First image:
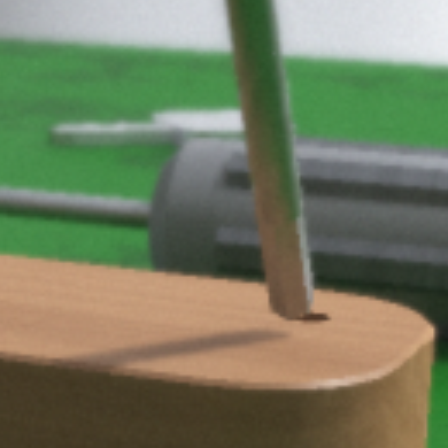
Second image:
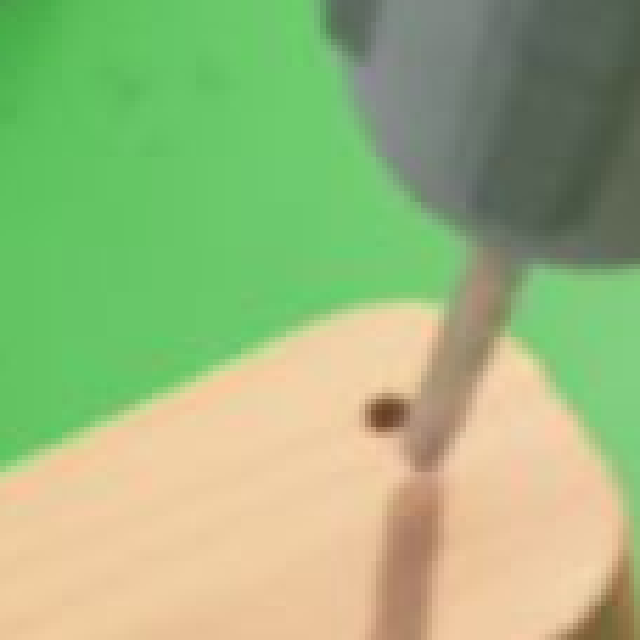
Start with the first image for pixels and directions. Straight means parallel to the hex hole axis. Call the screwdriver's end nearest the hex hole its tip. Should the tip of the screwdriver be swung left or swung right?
It should be swung left.

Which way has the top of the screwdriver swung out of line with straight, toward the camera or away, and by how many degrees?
Toward the camera, 30°

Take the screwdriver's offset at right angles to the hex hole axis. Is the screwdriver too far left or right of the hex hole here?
left

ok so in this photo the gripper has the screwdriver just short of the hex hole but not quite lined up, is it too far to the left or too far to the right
too far to the left

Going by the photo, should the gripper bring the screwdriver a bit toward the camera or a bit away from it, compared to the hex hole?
A bit away from the camera, 5.7 mm.

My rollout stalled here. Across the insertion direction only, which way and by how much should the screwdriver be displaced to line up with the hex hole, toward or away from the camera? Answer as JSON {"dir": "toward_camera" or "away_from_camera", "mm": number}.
{"dir": "away_from_camera", "mm": 5.7}
